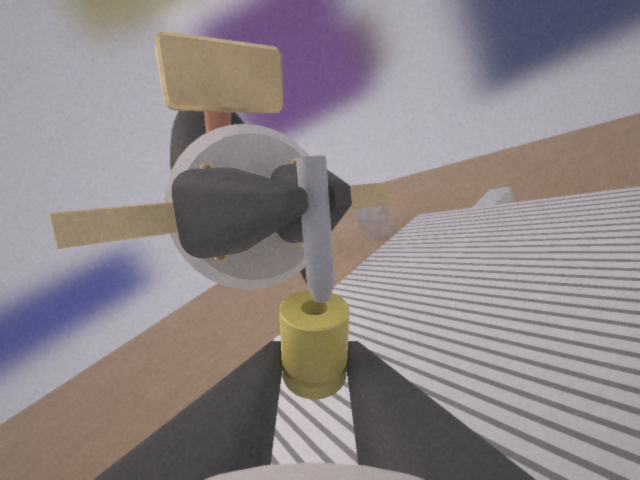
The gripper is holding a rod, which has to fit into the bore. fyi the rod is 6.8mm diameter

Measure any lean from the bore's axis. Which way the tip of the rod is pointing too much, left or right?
It points too much to the right.
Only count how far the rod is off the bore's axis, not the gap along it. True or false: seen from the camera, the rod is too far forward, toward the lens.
True
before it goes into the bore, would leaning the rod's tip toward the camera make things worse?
yes
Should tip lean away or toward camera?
away
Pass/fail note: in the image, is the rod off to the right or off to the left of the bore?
Off to the right
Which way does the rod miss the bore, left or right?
right
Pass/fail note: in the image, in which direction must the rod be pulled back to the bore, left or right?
Left
